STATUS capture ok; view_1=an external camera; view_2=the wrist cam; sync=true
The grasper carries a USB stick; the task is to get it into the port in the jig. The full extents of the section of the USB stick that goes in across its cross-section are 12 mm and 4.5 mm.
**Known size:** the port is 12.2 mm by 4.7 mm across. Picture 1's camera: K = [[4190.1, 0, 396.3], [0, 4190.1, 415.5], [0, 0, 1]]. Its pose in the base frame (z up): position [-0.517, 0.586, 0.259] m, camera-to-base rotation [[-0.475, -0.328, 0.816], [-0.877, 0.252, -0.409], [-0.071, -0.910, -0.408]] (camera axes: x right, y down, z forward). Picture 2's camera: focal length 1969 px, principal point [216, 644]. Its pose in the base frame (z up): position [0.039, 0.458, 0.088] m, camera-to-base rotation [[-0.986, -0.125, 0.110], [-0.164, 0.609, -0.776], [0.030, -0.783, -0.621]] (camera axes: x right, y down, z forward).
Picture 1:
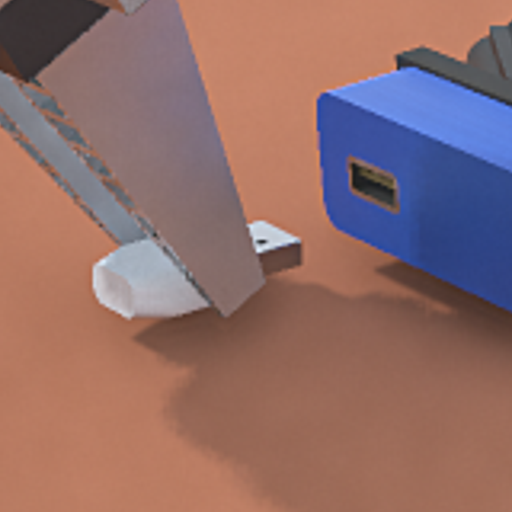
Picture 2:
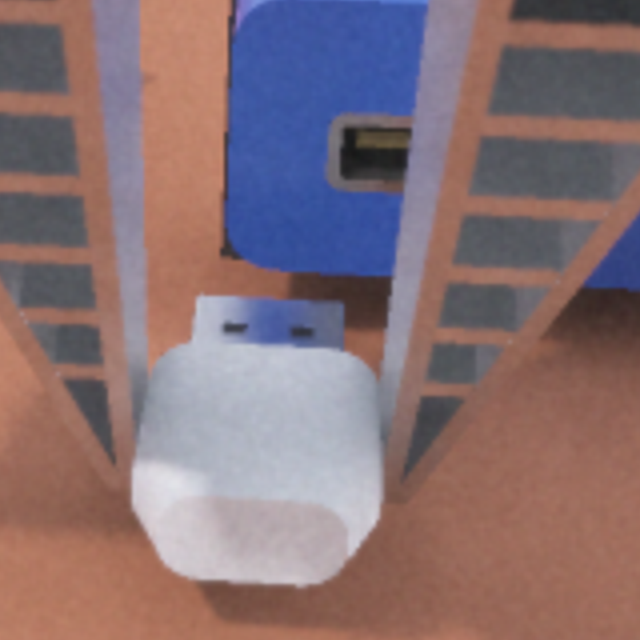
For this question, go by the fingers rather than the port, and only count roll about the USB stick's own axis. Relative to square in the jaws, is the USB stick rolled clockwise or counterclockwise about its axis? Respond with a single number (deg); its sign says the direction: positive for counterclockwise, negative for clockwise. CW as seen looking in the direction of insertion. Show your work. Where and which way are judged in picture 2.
Across its tip, its midline runs from [196, 318] to [343, 326]
Square in the fingers, that would run from [196, 318] to [343, 326]
So it's rolled about 0°
Answer: 0

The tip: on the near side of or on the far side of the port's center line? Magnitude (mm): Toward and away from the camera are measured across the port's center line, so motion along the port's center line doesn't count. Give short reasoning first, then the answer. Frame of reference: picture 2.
Picture 2: tip at [269, 322], port at [414, 155]
Picture 1: tip at [282, 242], port at [373, 184]
Let g be the gap along the axis, d the offset away from picture 2's camera, and s the offset to the right in picture 2
s ≈ -11.8 mm
In picture 2 it looks 12.1 mm out along the axis: 0.41 g + 0.91 d + 0.08 s = 12.1
In picture 1 it looks 16.8 mm out along the axis: 0.86 g + 0.18 d - 0.48 s = 16.8
Solving: g = 11.0 mm, d = 9.4 mm
Answer: 9.4 mm to the far side

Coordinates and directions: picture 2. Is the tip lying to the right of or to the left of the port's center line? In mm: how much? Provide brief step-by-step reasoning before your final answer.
Tip at [269, 322], port at [414, 155]
Gap along the axis ≈ 11.1 mm
Pushed straight in, it lands at [273, 259]
Its miss has a component of 140.4 px left
Scale that way ≈ 11.91 px/mm
Offset = 140.4 / 11.91 = 11.8 mm
Answer: 11.8 mm left

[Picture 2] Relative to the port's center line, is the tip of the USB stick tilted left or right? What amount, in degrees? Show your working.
Tip at [269, 322]
30 mm back along its center line: [253, 525]
If it were straight, that would be at [255, 534]
The difference has a component of 2.3 px left
At about 14.41 px/mm, that's 2.3 / 14.41 = 0.2 mm
Its back end leans asin(0.2 / 30) = 0° that way
Answer: 0°
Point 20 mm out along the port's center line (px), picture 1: [269, 217]
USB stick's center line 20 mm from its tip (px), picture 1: [177, 272]
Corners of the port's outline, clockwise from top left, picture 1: [350, 161], [394, 180], [396, 208], [353, 188]
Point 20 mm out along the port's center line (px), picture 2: [421, 269]
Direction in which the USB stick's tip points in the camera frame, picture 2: [0.06, -0.60, 0.80]
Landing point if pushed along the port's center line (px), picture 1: [339, 224]

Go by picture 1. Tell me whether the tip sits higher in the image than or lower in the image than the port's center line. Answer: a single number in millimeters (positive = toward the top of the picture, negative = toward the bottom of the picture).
-4.5

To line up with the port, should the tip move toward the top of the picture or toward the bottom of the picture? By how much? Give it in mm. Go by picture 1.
4.5 mm up
